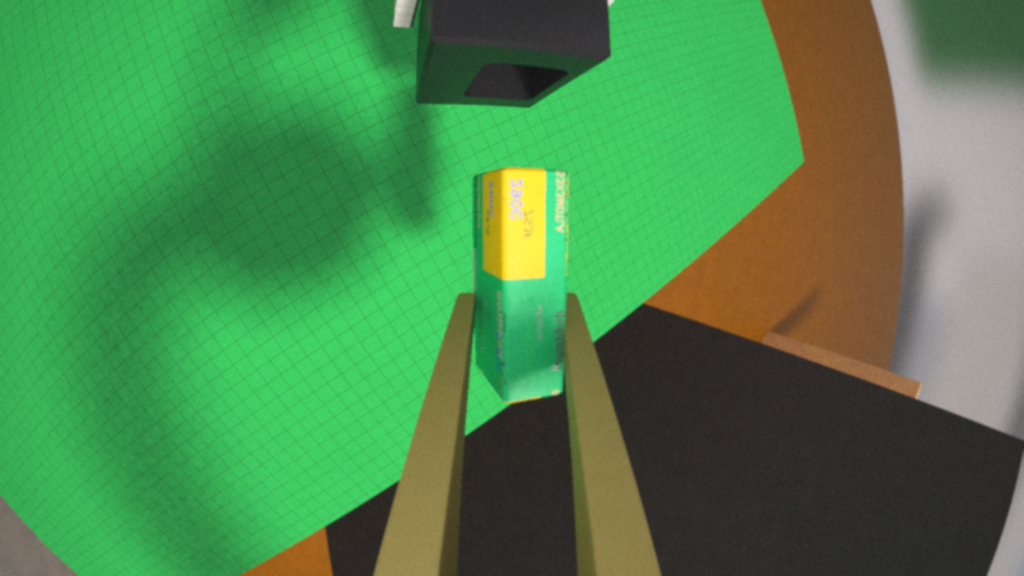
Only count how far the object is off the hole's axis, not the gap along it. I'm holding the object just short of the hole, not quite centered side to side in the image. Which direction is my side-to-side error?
Rightward.
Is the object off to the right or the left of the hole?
It's off to the right.
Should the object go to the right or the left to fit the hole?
It should go to the left.
